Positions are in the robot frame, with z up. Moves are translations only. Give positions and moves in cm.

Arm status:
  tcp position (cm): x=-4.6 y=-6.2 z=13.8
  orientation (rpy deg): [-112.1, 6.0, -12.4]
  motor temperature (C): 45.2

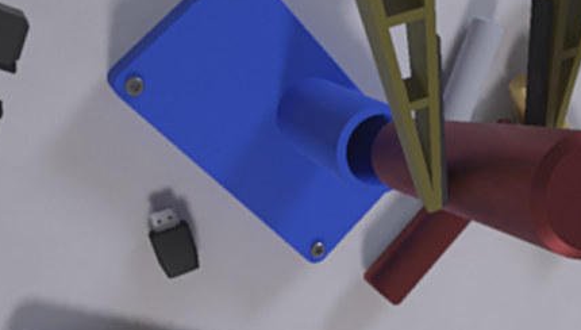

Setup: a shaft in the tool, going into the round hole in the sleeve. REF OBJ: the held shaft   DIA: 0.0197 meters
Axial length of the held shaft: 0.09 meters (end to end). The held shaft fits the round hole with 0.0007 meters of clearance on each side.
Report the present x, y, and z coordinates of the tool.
x=-4.6 y=-6.2 z=13.8
